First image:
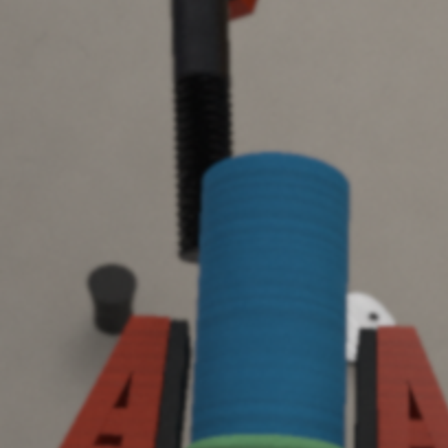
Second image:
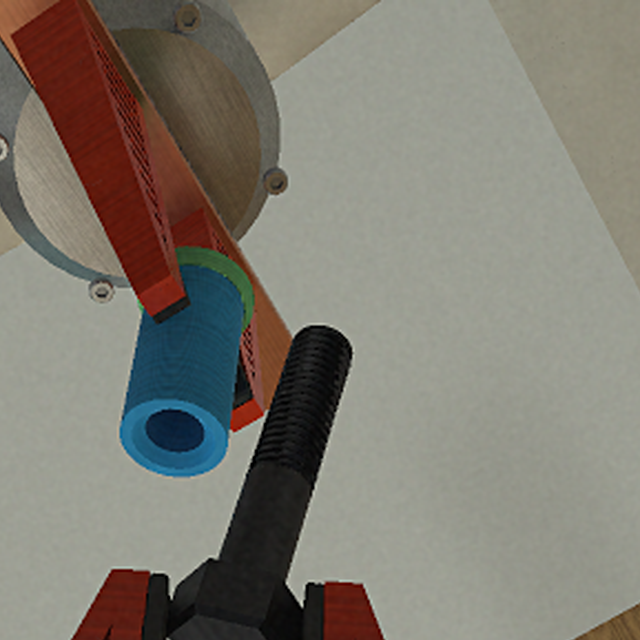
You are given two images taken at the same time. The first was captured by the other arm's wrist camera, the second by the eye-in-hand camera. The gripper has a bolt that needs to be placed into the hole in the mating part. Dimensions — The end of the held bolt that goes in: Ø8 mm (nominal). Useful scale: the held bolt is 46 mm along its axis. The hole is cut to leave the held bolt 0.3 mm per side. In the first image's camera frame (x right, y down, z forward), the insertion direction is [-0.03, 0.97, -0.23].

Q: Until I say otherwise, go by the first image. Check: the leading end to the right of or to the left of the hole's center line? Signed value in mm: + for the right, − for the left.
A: -7.7
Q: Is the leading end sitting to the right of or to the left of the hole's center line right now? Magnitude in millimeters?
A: left, 7.7 mm
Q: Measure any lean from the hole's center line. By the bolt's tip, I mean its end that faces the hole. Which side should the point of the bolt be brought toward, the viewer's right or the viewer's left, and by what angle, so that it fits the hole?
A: The viewer's left, 4°
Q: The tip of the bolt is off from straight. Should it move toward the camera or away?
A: toward
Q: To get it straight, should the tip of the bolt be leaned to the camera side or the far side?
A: Lean it 9° to the camera side.
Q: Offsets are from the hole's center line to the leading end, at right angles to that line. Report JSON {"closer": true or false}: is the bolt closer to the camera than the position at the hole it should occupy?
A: {"closer": false}
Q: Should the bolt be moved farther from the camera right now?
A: No
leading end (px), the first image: (207, 258)
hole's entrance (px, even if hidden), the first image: (276, 188)
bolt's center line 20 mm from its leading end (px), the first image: (202, 108)
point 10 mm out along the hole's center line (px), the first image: (279, 102)
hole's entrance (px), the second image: (173, 439)
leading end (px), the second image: (322, 348)
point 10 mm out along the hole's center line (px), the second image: (165, 492)
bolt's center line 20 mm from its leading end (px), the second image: (285, 465)
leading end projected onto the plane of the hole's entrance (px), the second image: (323, 329)
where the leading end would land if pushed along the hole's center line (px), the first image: (206, 283)
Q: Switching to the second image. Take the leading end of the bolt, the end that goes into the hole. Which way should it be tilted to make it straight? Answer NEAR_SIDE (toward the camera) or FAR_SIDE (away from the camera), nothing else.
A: FAR_SIDE
